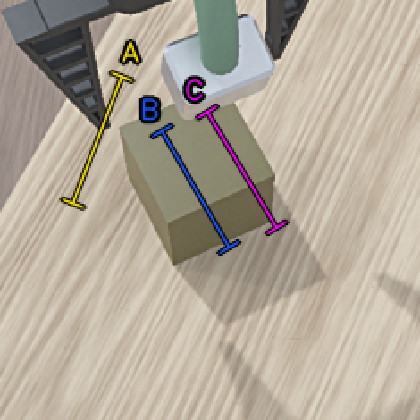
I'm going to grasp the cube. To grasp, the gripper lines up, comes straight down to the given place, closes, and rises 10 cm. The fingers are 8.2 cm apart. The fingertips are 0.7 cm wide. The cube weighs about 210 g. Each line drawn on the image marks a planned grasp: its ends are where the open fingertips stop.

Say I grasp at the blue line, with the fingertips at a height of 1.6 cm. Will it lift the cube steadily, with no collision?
Yes
